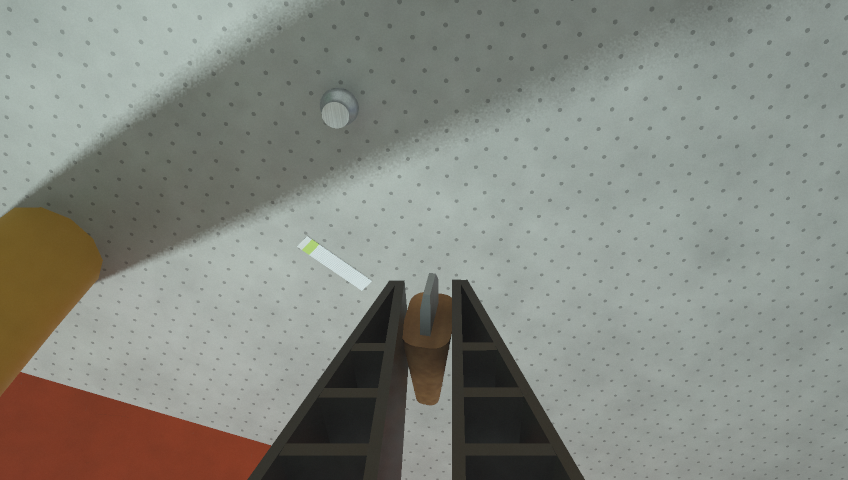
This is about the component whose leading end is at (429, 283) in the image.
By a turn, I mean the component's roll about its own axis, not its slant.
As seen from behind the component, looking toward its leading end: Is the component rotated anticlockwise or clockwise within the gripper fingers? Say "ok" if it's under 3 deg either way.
anticlockwise
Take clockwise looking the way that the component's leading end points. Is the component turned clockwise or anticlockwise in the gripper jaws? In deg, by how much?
anticlockwise, 9 deg
